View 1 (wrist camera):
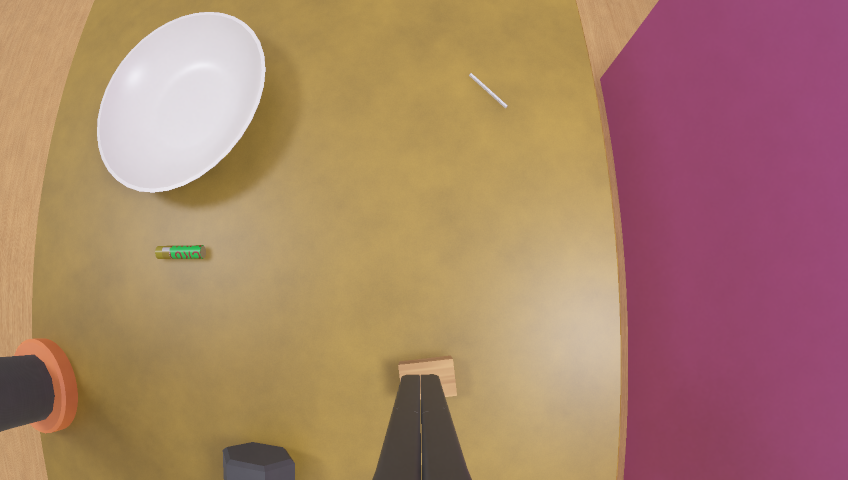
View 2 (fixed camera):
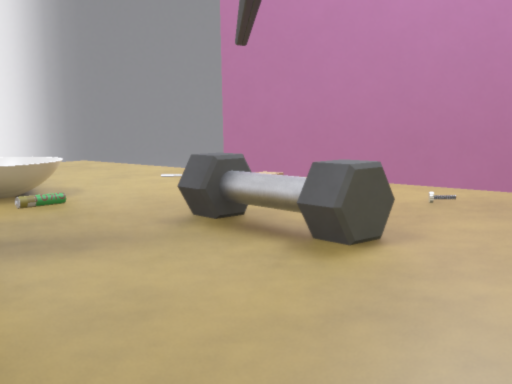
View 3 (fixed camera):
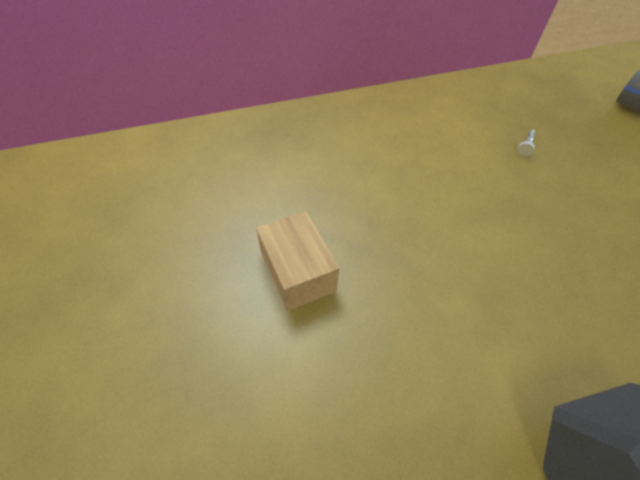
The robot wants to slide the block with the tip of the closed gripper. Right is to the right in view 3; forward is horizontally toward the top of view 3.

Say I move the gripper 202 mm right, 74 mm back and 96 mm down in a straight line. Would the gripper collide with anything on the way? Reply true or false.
false
